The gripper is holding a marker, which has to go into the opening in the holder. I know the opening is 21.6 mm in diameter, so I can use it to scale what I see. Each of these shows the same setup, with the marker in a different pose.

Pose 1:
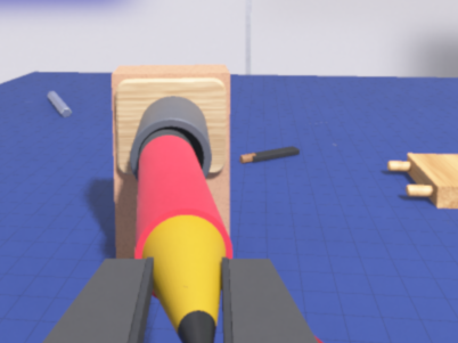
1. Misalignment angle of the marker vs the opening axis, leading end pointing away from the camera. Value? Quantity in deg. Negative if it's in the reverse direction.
+5
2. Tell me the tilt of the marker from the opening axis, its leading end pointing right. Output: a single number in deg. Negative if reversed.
-4
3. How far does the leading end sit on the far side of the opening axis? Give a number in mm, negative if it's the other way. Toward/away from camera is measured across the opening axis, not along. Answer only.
-1
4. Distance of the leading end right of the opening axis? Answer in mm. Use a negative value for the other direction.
-2
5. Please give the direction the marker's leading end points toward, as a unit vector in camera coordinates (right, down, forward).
[-0.14, -0.03, 0.99]

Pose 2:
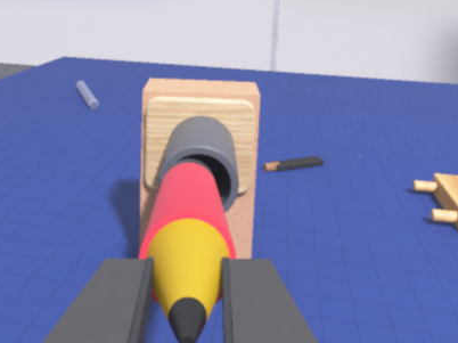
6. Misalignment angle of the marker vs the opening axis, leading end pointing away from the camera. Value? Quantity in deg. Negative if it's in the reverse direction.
+14
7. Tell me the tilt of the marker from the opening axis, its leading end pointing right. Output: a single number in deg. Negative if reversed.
-1
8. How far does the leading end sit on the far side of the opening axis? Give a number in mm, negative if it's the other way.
-1
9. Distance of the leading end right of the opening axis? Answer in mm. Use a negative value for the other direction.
-3
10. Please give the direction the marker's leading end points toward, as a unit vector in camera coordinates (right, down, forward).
[-0.05, 0.09, 0.99]
